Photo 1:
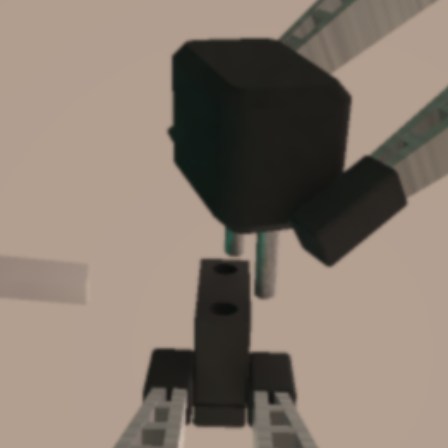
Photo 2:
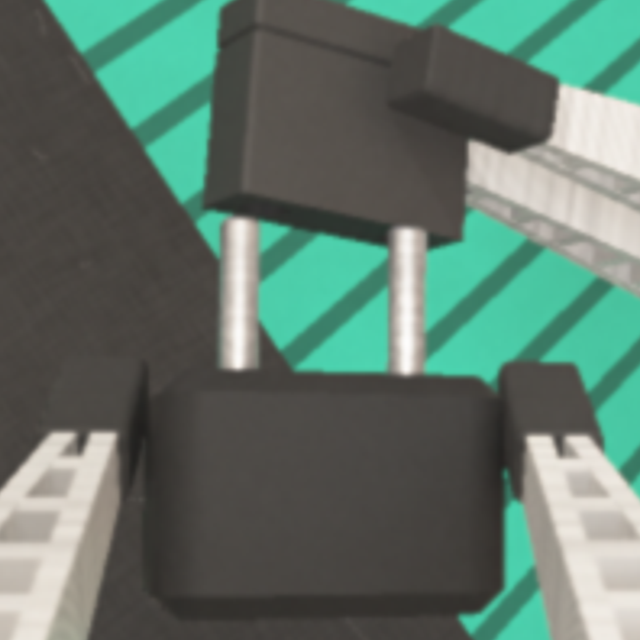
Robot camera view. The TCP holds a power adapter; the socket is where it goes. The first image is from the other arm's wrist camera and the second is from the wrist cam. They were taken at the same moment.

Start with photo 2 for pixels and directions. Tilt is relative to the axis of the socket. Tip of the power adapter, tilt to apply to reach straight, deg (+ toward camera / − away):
-3°
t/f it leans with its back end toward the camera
false
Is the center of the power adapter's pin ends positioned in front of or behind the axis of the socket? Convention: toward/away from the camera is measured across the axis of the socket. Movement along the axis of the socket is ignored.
in front
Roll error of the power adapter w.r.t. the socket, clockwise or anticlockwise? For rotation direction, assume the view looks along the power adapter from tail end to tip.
anticlockwise
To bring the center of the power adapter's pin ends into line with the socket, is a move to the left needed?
no
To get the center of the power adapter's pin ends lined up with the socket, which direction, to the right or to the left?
right
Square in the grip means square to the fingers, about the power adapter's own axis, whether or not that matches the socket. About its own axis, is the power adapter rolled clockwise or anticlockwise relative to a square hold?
clockwise
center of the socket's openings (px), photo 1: (224, 287)
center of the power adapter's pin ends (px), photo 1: (248, 273)
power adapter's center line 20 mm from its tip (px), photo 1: (252, 183)
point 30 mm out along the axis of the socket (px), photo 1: (229, 141)
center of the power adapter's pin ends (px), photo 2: (325, 223)
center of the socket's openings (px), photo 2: (335, 225)
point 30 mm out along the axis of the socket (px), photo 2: (316, 481)
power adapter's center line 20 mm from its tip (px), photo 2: (323, 400)
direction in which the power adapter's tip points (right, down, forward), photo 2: [0.00, -0.99, 0.11]
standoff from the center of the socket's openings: 1.5 mm
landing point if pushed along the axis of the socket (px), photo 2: (326, 210)
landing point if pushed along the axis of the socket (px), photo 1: (248, 280)
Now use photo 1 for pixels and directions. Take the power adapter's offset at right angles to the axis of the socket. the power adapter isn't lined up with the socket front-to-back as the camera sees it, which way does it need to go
forward, toward the camera
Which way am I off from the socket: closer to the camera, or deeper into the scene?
Deeper into the scene.
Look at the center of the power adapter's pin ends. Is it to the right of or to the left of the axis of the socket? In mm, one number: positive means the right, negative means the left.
5.0
